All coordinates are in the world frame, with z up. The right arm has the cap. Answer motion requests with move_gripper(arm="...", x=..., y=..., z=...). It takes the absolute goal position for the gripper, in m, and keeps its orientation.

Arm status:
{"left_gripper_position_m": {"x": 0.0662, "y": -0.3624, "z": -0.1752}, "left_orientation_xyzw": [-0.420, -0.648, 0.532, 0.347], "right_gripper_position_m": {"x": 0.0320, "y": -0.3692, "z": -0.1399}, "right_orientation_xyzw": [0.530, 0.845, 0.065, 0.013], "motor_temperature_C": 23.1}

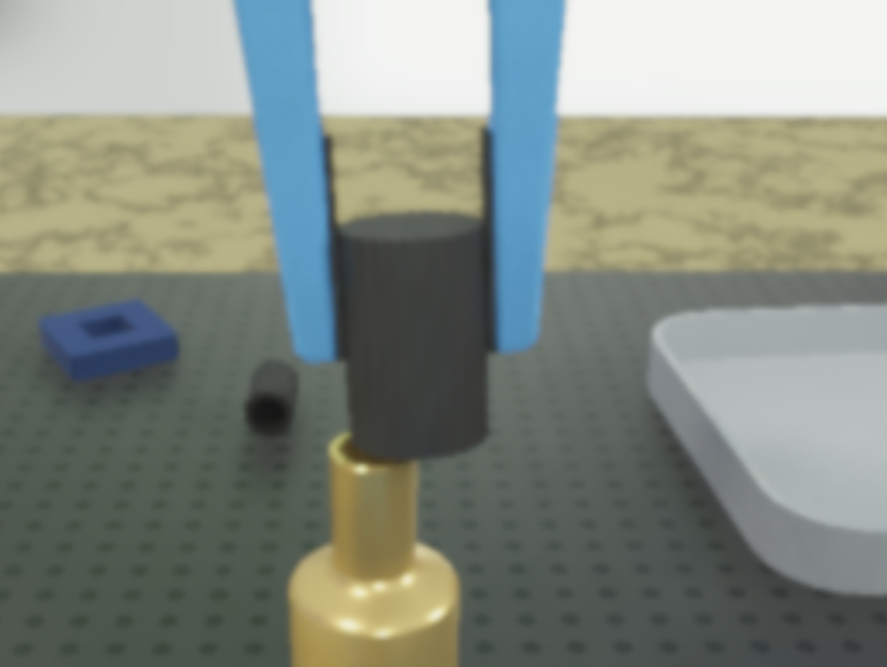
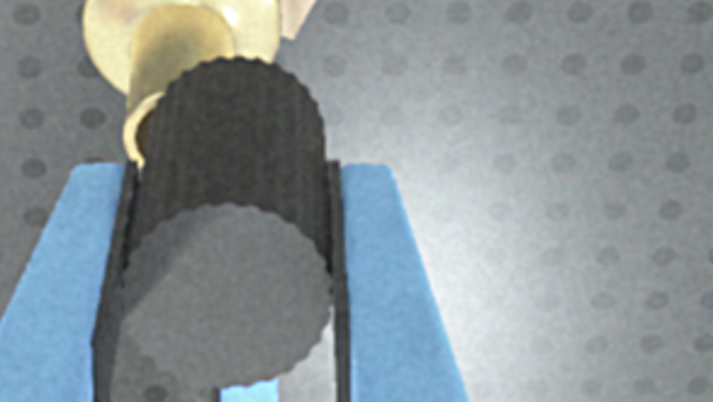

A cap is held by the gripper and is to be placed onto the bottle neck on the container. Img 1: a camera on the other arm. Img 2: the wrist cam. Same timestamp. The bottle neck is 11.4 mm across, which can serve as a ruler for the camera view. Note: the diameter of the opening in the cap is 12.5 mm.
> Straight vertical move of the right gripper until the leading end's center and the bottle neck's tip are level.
move_gripper(arm="right", x=0.0320, y=-0.3692, z=-0.1412)
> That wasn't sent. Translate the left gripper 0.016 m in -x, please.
move_gripper(arm="left", x=0.0502, y=-0.3624, z=-0.1752)
